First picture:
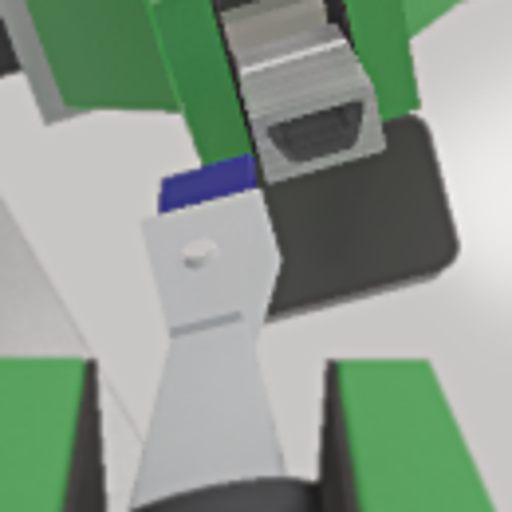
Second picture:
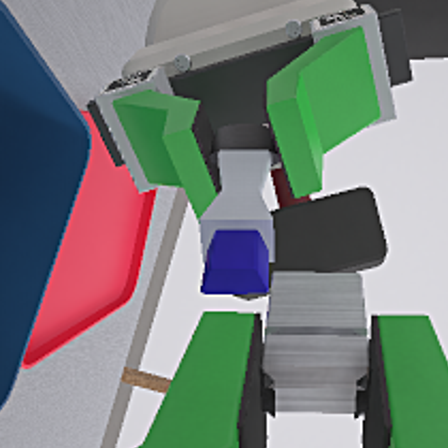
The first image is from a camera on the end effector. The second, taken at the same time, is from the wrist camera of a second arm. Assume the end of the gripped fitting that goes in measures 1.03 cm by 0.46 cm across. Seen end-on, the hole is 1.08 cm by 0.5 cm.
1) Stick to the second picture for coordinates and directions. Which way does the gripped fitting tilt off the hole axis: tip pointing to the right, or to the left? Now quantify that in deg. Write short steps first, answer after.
Tip at (234, 281)
50 mm back along its center line: (244, 164)
If it were straight, that would be at (261, 164)
The difference has a component of 17.2 px to the left
At about 4.7 px/mm, that's 17.2 / 4.7 = 3.7 mm
Its rear end leans asin(3.7 / 50) = 4° that way, so its tip points to the right
Answer: right, 4°
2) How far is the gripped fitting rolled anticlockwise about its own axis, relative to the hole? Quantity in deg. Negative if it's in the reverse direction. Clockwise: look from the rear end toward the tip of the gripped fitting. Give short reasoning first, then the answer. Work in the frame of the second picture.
Across its tip, its midline runs from (201, 281) to (266, 281)
Matched to the hole, that would run from (201, 282) to (266, 280)
So it's rolled about 1° anticlockwise
Answer: 1
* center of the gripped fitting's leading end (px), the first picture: (211, 183)
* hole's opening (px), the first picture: (319, 134)
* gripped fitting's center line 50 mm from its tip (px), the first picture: (210, 482)
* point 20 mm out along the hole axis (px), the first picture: (351, 215)
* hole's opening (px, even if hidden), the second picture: (316, 294)
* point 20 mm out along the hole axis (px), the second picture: (317, 235)
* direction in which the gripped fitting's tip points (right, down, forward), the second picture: [0.09, 0.58, -0.81]
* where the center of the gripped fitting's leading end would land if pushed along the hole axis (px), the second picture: (233, 283)
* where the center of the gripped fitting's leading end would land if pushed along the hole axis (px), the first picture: (211, 181)
